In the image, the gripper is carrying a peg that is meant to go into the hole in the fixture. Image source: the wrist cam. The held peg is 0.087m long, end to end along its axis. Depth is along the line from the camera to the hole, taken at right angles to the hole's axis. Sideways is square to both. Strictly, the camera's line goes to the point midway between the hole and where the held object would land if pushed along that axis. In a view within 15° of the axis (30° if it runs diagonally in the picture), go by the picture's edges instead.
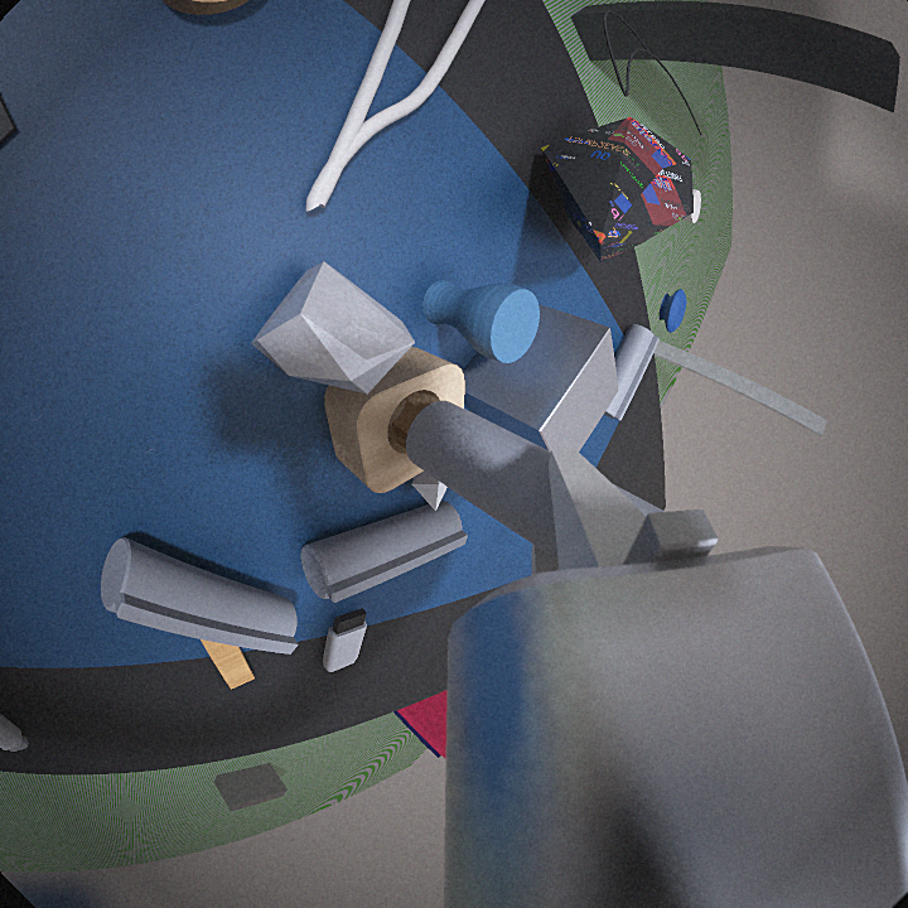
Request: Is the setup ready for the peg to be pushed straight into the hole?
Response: Yes. It's lined up and straight, so guide it straight in.
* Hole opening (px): x=415, y=422
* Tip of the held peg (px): x=432, y=433
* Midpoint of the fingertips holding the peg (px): x=551, y=503
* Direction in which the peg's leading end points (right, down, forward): [-0.70, -0.40, 0.59]

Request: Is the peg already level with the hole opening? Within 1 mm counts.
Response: No
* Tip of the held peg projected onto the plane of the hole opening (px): x=415, y=422
